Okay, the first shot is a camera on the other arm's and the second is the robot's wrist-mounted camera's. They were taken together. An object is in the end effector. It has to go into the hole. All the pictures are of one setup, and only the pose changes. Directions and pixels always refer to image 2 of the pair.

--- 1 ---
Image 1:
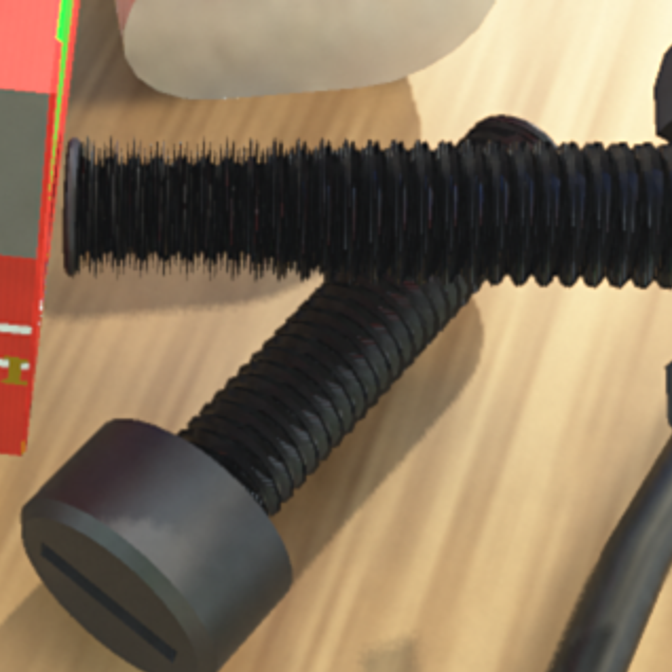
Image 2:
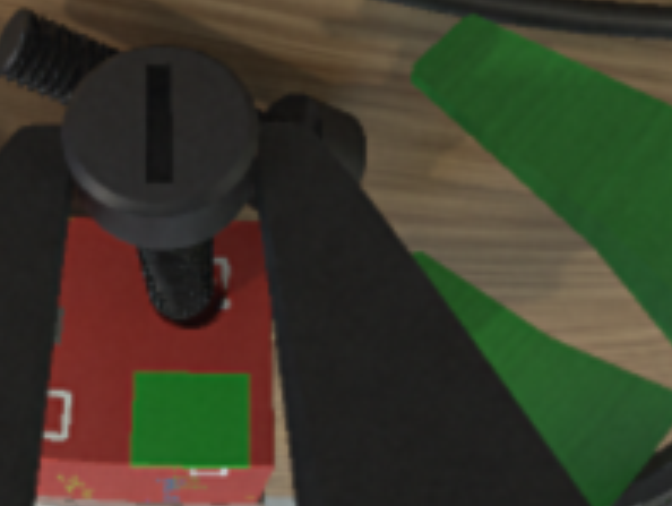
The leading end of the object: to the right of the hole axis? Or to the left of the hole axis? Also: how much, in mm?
left, 1.8 mm
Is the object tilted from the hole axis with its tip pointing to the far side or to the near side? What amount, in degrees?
far side, 6°
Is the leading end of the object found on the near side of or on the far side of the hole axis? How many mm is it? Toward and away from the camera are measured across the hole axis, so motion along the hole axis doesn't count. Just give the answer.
0.0 mm
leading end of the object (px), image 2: (180, 288)
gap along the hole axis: 1.2 mm

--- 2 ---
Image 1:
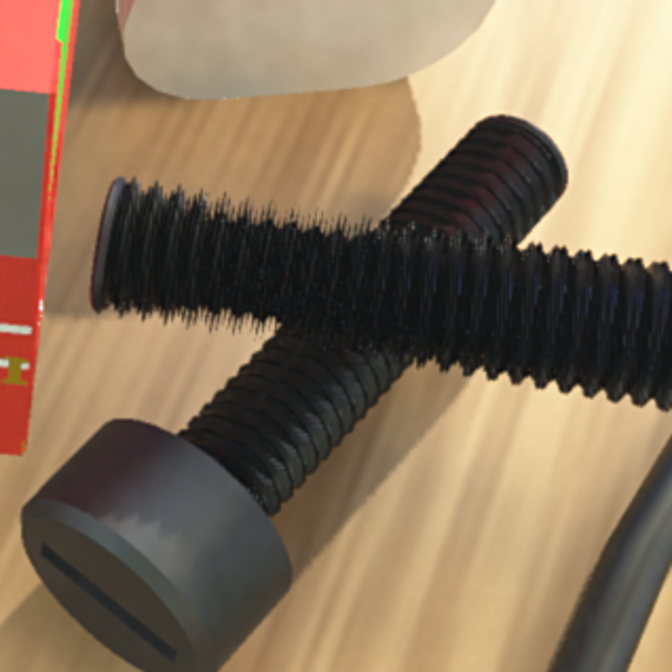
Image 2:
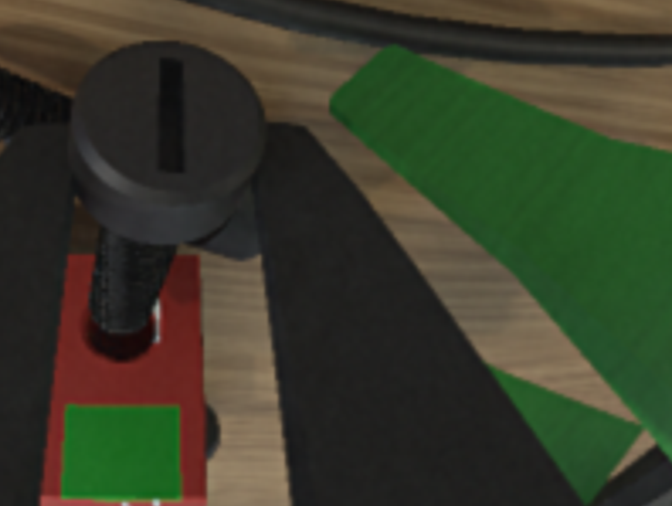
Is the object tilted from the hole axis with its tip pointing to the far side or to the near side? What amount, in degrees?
far side, 5°
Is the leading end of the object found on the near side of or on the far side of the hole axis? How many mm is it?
far side, 2.1 mm
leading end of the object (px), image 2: (121, 304)
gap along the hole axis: 4.7 mm

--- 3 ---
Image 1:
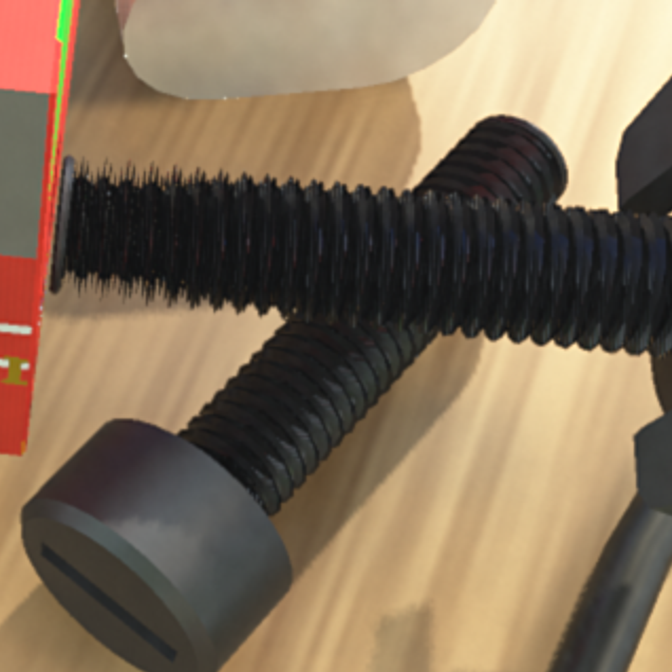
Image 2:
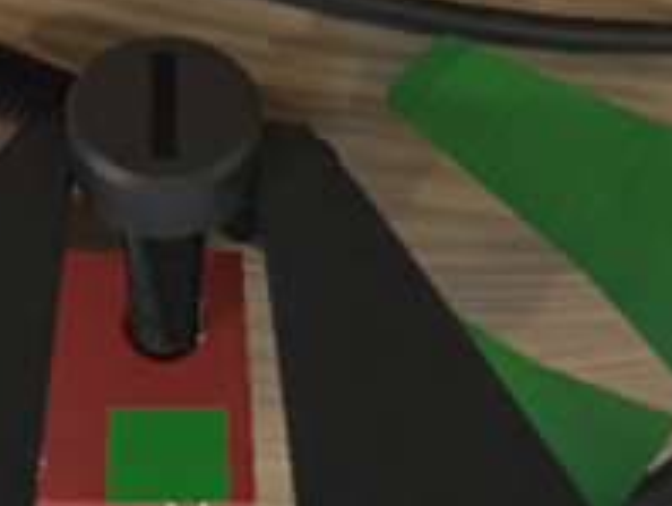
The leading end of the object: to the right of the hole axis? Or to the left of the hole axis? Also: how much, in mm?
0.0 mm
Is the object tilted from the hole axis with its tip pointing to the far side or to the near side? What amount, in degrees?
0°
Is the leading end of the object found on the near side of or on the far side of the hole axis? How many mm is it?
0.0 mm
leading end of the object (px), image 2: (164, 323)
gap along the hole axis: 0.5 mm

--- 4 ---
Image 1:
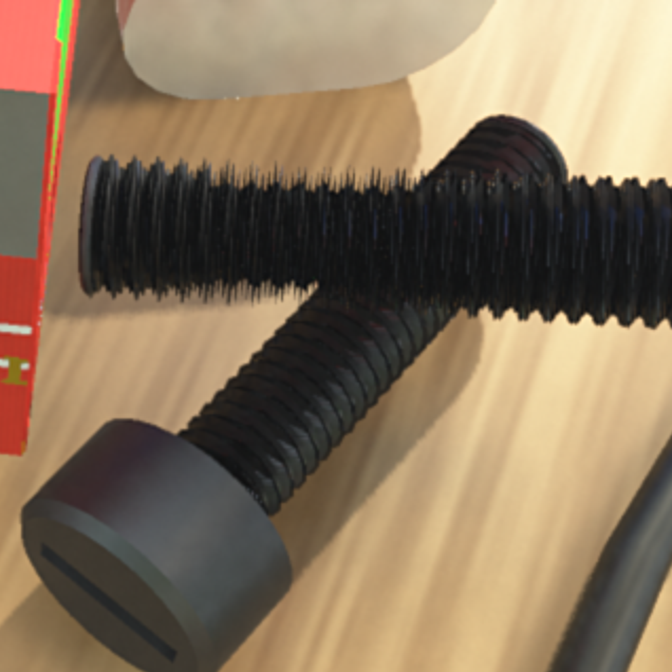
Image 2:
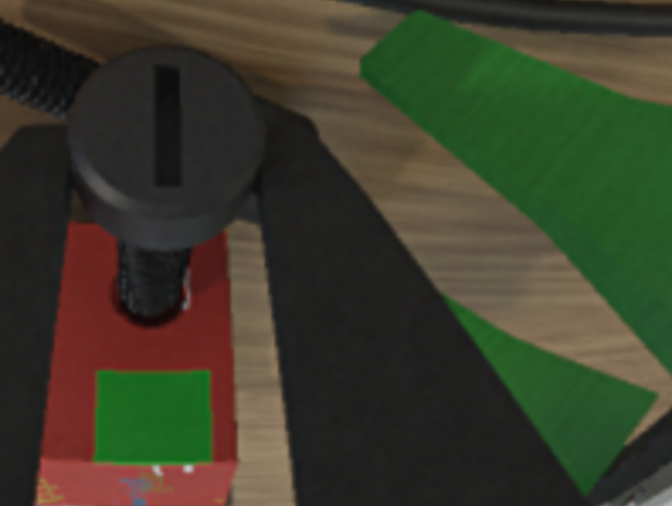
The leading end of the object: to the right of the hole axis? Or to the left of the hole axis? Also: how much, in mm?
left, 0.2 mm
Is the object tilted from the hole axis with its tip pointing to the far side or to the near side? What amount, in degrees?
far side, 9°
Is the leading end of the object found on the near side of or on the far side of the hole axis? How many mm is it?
0.0 mm
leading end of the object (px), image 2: (150, 284)
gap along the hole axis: 3.2 mm

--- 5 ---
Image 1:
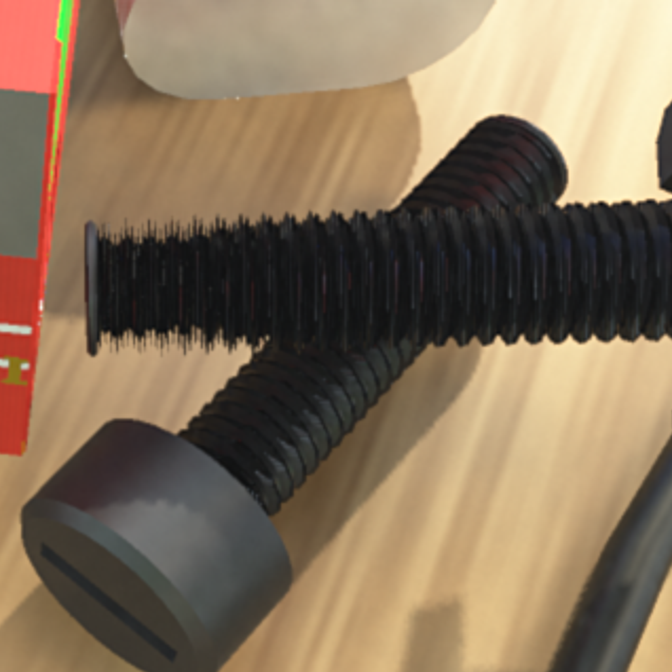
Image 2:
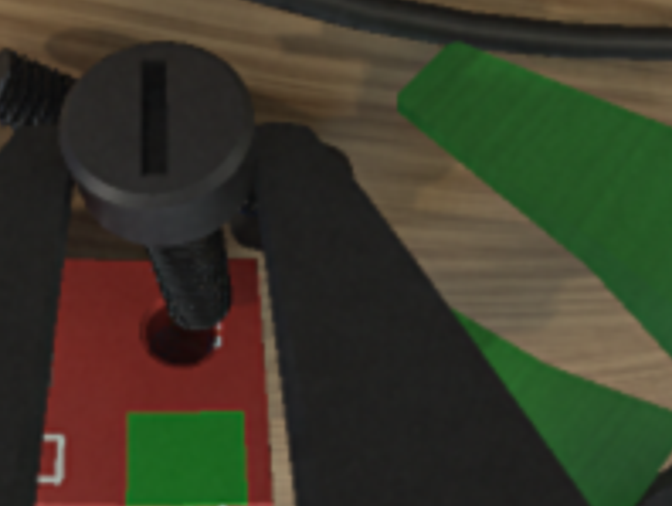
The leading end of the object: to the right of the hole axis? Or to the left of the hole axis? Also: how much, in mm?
right, 3.0 mm
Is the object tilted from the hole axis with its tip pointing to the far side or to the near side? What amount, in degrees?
far side, 6°
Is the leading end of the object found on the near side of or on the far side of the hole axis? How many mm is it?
far side, 4.4 mm
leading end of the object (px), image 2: (199, 300)
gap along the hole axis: 3.6 mm

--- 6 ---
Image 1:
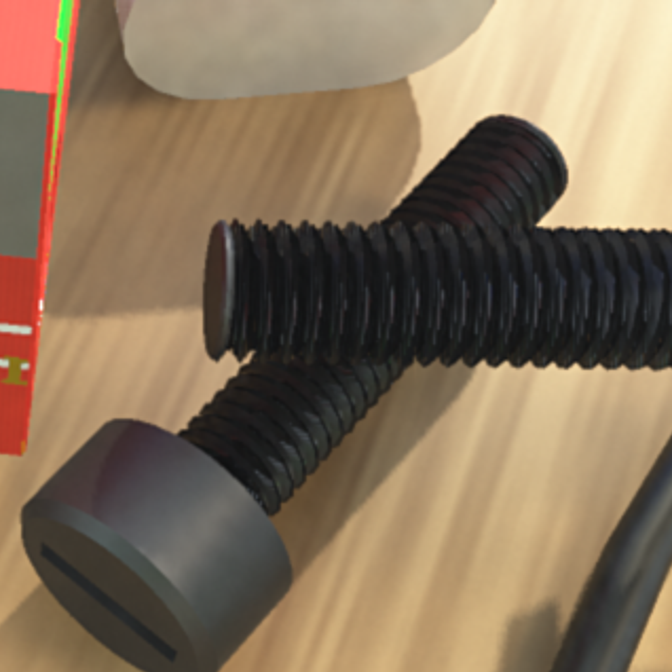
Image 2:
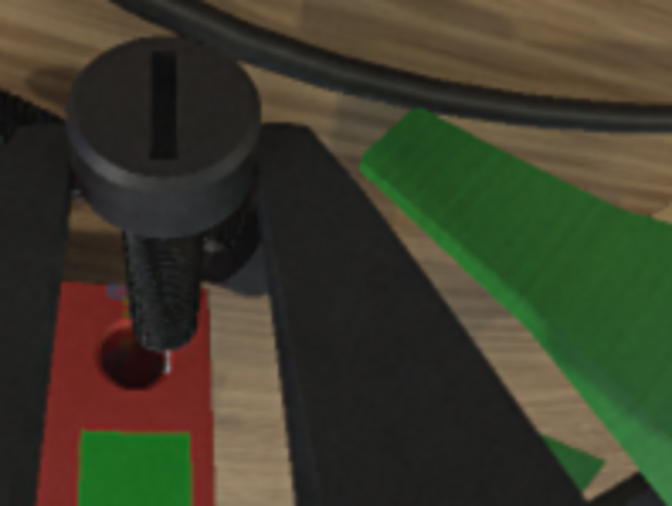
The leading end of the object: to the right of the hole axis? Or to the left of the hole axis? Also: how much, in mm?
right, 4.0 mm
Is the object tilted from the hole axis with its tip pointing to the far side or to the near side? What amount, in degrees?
far side, 1°
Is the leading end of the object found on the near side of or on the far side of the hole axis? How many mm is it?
far side, 1.7 mm
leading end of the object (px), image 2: (164, 323)
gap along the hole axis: 13.9 mm
